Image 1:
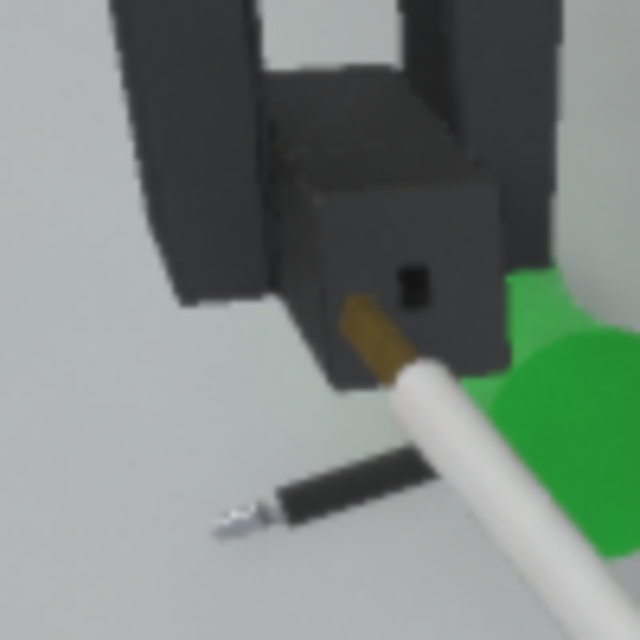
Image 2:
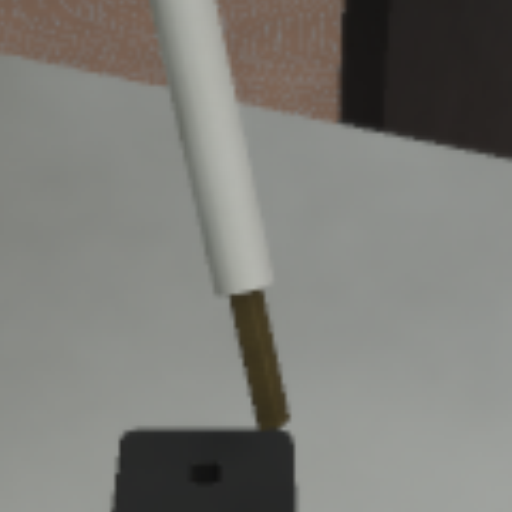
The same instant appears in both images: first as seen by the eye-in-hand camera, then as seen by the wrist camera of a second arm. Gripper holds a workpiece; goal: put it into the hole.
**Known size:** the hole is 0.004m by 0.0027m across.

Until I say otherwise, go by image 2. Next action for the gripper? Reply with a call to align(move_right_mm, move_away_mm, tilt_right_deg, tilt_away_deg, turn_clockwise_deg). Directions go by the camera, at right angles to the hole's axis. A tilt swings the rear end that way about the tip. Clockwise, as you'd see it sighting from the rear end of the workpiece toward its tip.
align(-6.3, 0.1, 12, -16, -16)
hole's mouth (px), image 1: (415, 288)
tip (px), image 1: (354, 312)
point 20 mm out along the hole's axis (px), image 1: (469, 364)
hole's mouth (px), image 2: (205, 472)
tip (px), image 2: (274, 424)
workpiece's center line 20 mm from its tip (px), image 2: (225, 200)
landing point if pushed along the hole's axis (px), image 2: (273, 472)
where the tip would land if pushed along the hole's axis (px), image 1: (343, 294)
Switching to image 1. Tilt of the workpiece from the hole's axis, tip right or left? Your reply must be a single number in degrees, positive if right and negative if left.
-12
